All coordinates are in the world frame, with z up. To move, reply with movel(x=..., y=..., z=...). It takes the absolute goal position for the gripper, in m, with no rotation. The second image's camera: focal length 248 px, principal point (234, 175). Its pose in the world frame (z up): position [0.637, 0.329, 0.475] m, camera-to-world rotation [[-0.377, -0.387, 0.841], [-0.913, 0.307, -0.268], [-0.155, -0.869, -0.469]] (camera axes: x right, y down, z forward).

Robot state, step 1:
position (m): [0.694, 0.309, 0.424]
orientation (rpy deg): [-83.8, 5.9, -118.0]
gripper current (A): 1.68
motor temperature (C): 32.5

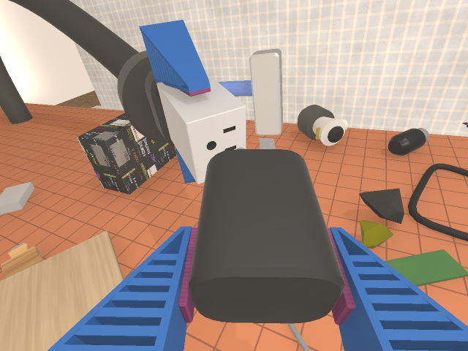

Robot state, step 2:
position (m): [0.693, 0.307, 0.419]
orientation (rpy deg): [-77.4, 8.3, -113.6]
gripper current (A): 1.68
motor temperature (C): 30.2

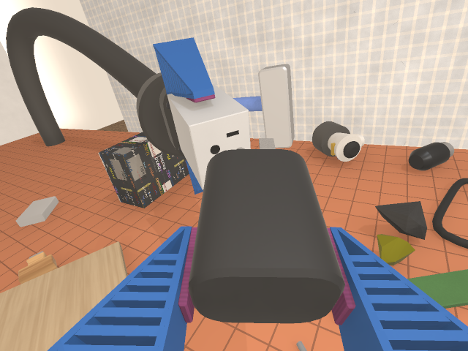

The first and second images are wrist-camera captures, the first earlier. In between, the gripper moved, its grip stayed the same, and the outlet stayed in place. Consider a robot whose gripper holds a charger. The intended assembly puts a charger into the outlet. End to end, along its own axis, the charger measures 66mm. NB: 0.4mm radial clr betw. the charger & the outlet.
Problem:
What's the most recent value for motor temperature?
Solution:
30.2 C

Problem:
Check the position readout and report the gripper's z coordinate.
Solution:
0.419 m
